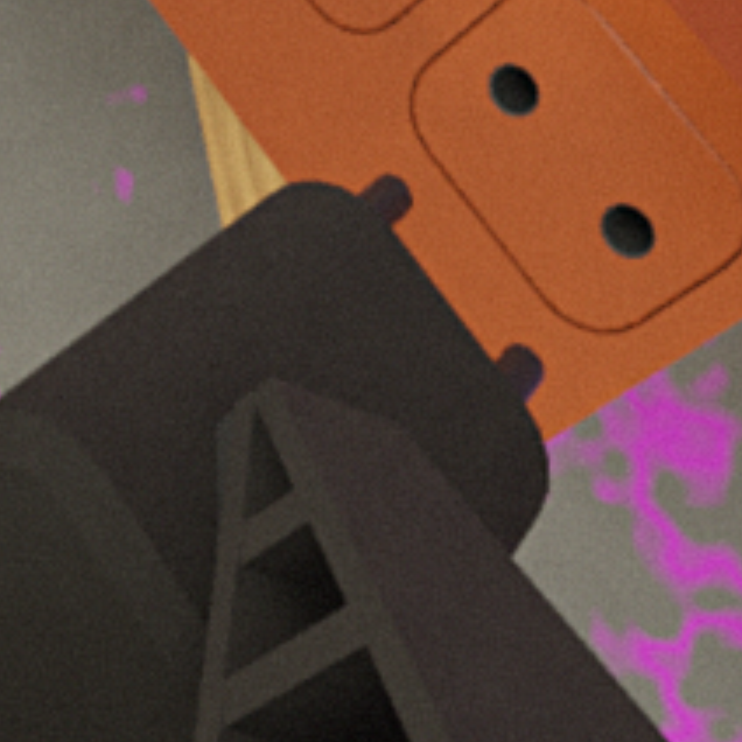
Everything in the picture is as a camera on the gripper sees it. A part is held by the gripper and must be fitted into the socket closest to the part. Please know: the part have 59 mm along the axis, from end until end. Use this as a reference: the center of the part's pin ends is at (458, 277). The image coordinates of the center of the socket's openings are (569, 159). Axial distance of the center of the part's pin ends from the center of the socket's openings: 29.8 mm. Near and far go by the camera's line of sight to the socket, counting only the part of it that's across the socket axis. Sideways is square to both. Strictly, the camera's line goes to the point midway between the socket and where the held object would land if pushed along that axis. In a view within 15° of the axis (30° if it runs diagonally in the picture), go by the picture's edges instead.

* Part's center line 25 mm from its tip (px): (330, 413)
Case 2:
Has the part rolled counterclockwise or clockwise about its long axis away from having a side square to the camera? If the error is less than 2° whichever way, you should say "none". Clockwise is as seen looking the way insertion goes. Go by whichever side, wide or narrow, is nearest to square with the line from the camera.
Clockwise
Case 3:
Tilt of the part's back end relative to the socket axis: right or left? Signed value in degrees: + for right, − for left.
0
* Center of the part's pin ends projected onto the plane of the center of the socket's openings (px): (569, 159)
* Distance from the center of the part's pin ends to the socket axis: 0 mm
